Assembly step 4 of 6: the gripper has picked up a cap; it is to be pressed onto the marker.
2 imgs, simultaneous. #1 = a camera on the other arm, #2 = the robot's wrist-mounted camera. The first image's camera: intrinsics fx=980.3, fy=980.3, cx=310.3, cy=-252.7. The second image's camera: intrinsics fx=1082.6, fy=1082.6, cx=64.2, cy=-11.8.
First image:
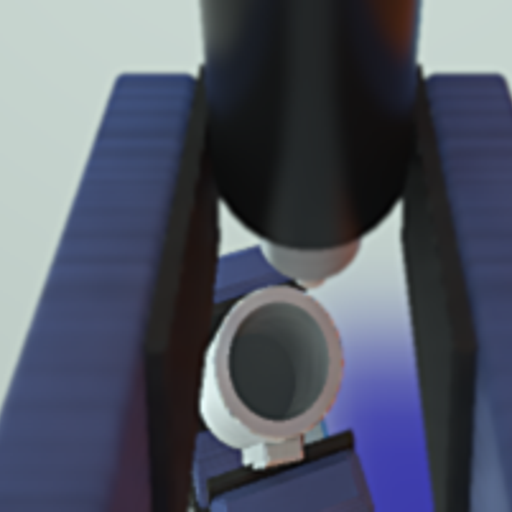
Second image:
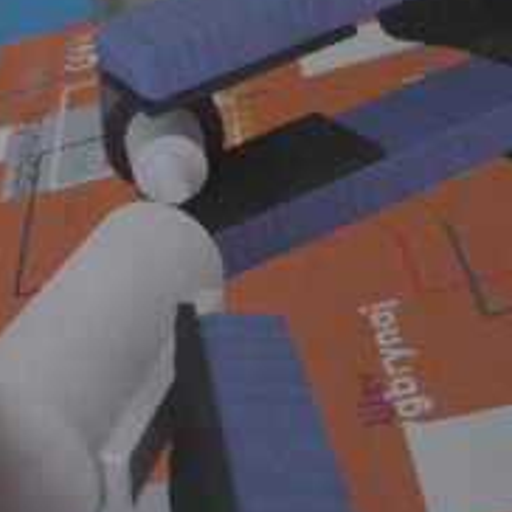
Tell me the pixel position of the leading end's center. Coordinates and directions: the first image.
[279, 359]

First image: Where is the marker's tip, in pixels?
[310, 272]

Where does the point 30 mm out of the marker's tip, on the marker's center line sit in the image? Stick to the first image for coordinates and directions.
[310, 410]

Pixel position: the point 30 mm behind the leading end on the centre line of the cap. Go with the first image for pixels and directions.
[256, 380]

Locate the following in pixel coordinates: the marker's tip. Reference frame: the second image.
[175, 192]

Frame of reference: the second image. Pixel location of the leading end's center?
[157, 266]

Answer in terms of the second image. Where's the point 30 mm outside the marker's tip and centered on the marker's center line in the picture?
[200, 308]

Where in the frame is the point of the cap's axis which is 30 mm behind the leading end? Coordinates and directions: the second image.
[55, 406]

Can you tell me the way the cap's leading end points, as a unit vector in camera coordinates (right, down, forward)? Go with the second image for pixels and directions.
[0.40, -0.21, 0.89]

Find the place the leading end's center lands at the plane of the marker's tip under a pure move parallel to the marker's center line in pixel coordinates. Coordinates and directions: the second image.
[142, 174]

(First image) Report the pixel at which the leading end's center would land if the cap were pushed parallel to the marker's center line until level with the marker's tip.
[275, 240]

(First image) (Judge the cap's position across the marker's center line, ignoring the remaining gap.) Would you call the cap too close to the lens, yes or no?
No

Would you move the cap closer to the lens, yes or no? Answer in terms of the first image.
Yes

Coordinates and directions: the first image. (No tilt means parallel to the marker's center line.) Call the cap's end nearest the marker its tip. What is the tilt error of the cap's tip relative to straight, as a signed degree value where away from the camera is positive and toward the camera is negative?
-22°

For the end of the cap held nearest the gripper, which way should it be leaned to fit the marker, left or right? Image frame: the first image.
right

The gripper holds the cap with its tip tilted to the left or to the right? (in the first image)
The tip is tilted to the right.

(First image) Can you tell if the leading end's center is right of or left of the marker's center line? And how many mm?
Left, 3.9 mm

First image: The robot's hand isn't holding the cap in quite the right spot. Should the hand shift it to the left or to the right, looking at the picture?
It should shift it to the right.
